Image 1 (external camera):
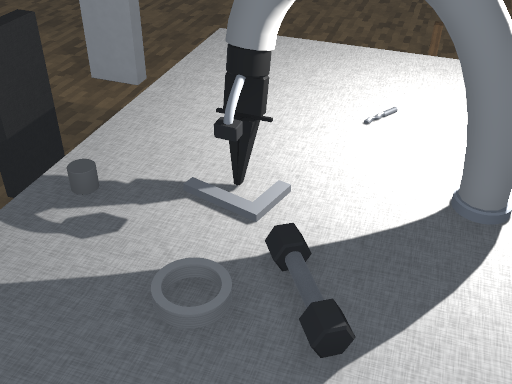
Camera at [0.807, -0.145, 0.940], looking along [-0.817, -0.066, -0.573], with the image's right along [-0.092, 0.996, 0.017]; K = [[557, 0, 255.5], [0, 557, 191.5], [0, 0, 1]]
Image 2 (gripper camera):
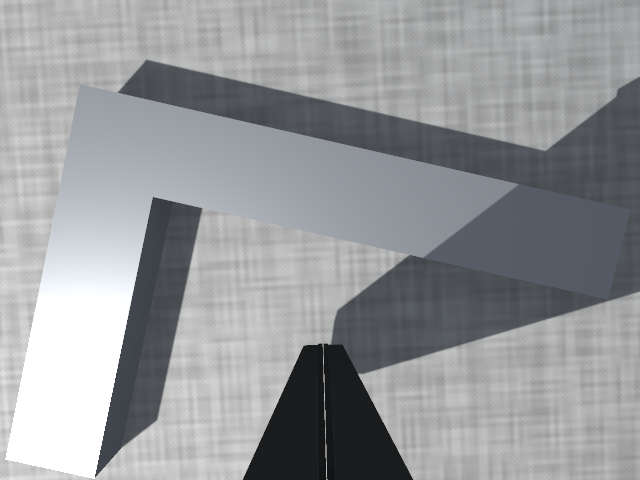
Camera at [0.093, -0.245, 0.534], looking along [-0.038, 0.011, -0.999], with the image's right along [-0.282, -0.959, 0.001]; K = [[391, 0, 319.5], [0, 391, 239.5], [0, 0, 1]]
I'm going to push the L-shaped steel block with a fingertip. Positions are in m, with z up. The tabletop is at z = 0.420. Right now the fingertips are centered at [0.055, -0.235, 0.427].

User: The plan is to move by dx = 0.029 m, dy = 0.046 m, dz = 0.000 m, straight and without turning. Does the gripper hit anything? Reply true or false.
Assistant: true

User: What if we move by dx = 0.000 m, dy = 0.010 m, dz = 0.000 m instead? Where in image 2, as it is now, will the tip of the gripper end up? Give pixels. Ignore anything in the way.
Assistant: [290, 379]

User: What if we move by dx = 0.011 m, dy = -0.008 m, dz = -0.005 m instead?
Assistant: [340, 317]

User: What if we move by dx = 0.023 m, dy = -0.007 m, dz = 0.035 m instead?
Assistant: [324, 312]
